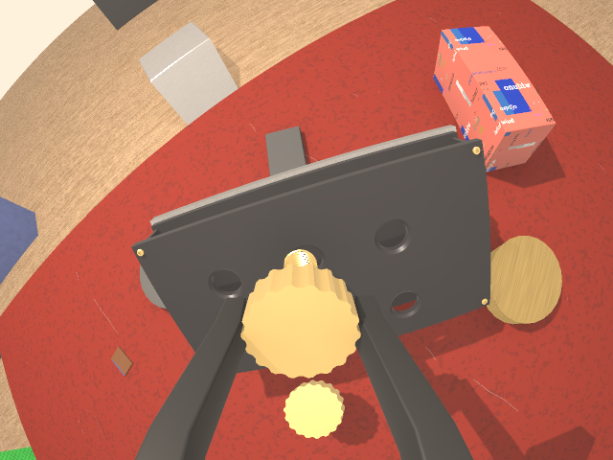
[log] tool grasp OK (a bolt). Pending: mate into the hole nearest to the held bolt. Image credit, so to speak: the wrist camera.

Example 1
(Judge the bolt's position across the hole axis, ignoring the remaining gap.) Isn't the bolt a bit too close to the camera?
Yes
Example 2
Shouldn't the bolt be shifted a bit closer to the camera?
No
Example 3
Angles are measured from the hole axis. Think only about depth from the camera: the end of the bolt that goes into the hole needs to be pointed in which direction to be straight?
Toward the camera
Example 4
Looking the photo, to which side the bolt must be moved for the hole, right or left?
Right
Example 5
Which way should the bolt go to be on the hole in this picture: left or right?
right
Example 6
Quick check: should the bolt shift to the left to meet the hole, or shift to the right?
It should shift to the right.
